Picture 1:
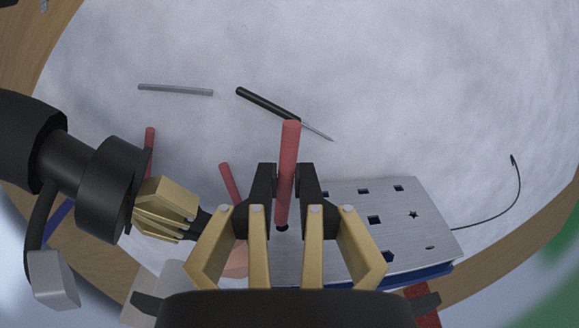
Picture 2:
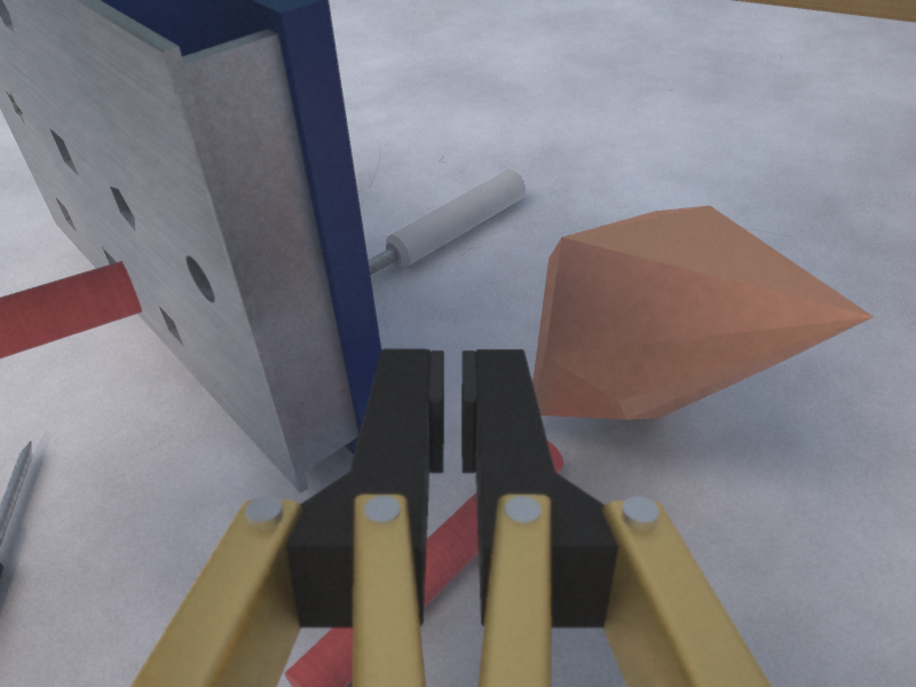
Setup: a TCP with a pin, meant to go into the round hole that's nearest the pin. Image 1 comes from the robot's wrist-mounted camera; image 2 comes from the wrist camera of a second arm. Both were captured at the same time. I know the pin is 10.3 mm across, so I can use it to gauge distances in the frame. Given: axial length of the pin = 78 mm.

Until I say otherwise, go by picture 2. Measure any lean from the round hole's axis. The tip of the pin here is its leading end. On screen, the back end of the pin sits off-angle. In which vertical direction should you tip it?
Down

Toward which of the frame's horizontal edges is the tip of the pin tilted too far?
Toward the bottom edge

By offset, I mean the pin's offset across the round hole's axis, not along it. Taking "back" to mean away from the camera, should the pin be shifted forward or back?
back

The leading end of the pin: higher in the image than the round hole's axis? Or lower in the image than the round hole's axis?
higher

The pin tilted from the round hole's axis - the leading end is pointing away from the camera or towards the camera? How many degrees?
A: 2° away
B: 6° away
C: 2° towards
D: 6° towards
D

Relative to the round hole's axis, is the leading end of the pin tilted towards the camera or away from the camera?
towards
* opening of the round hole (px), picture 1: (282, 226)
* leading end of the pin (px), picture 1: (280, 221)
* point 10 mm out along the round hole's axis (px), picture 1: (281, 218)
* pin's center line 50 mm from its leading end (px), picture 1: (287, 166)
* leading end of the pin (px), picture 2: (132, 286)
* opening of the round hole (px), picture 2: (200, 279)
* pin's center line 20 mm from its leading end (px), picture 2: (18, 322)
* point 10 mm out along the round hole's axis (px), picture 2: (154, 301)
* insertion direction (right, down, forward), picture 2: [0.75, -0.48, 0.47]
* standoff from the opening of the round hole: 12.7 mm
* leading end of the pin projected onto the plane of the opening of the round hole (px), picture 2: (192, 258)
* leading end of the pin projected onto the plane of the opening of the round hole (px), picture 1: (282, 231)

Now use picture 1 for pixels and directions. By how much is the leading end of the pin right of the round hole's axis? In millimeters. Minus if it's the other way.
-0.6

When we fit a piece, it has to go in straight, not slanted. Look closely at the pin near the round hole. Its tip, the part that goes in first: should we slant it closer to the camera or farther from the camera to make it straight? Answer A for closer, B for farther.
A
